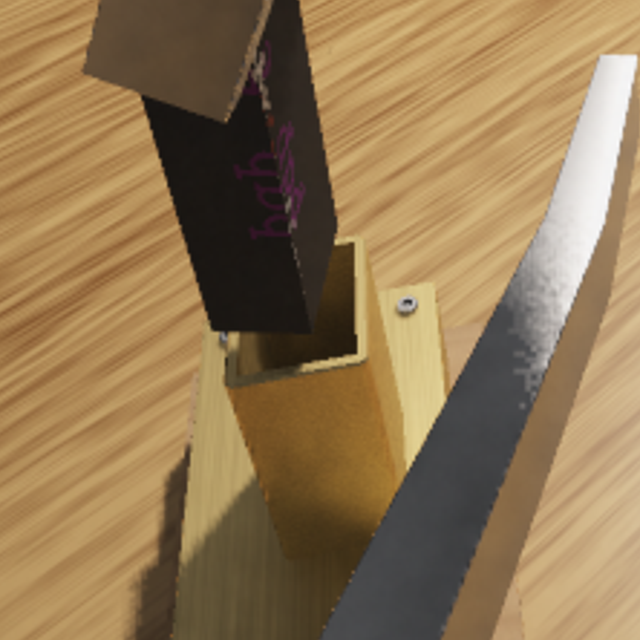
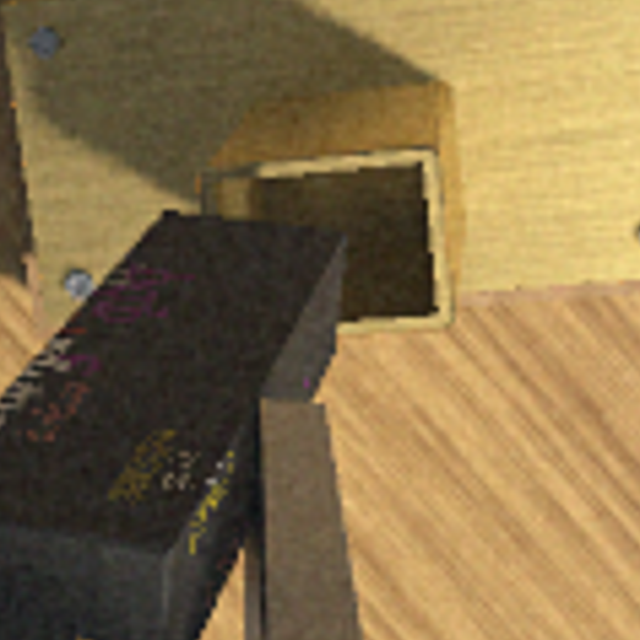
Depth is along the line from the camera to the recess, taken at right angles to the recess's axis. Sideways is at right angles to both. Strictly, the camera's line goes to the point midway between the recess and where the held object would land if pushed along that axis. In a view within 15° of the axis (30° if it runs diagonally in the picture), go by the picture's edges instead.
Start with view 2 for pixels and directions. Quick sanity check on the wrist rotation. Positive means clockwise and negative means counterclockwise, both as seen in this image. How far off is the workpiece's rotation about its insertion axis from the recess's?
12°

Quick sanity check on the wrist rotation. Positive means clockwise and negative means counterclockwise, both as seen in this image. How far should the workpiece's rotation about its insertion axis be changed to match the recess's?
-12°

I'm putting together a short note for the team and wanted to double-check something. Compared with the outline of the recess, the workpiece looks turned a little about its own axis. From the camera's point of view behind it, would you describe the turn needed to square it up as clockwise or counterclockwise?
Counterclockwise

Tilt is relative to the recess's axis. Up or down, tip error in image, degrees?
Up 3°

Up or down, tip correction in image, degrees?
Down 3°

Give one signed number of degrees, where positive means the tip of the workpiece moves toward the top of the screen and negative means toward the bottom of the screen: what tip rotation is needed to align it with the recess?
-3

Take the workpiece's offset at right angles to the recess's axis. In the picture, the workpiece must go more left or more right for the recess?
More right

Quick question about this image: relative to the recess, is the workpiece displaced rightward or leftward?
It's displaced leftward.

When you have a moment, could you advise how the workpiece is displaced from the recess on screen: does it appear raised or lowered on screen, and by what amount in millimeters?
Lowered, 0.7 mm

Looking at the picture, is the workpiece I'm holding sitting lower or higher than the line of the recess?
lower

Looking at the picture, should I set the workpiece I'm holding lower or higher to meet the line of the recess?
higher

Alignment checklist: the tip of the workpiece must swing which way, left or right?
left

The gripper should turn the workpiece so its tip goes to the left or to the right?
So the tip goes to the left.
